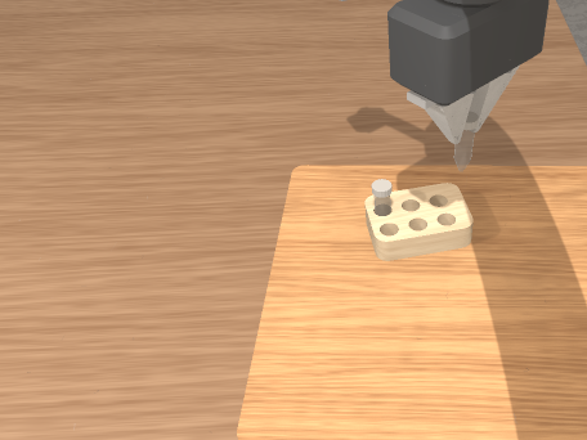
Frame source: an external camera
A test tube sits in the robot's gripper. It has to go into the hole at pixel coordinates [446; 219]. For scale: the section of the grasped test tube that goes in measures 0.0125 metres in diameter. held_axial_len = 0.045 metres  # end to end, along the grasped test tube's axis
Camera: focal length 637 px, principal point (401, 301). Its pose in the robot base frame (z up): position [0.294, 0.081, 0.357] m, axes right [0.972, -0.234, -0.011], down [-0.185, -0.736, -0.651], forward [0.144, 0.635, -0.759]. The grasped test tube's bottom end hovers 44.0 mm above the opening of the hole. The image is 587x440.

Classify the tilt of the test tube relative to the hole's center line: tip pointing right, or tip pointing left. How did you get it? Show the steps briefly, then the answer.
Tip at (461, 170)
30 mm back along its center line: (465, 135)
If it were straight, that would be at (463, 135)
The difference has a component of 1.7 px right
At about 1.44 px/mm, that's 1.7 / 1.44 = 1.2 mm
Its tail end leans asin(1.2 / 30) = 2° that way, so its tip points left
Answer: Left

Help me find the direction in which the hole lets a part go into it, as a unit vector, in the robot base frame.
[0.00, 0.00, -1.00]

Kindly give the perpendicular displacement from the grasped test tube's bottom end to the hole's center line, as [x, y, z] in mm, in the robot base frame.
[-9.7, -2.0, 0.0]

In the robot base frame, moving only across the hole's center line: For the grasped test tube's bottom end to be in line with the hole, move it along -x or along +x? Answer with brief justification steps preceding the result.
Move right ≈ -8.5 mm, along [0.95, -0.33, 0.00]
Move to the far side ≈ -5.0 mm, along [0.33, 0.95, 0.00]
x: -8.5 × 0.95 + -5.0 × 0.33 = -9.7 mm
Answer: -x

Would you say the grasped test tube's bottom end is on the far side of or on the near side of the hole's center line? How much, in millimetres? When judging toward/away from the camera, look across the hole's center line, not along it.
5.0 mm to the far side

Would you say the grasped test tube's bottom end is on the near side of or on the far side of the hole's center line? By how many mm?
5.0 mm to the far side

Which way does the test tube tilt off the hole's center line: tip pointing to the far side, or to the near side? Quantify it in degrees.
2 degrees to the near side

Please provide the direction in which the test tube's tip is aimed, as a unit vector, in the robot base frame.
[-0.05, -0.02, -1.00]

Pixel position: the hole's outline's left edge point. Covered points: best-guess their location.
(437, 218)

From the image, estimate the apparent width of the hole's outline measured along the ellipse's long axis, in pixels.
19

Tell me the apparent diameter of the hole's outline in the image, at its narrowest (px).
13

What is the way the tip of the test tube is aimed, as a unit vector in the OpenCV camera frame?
[-0.03, 0.68, 0.74]

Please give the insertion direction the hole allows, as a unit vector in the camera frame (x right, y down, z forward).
[0.01, 0.65, 0.76]

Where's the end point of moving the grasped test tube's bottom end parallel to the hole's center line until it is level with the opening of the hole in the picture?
(457, 215)

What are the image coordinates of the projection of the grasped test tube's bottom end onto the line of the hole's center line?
(449, 174)
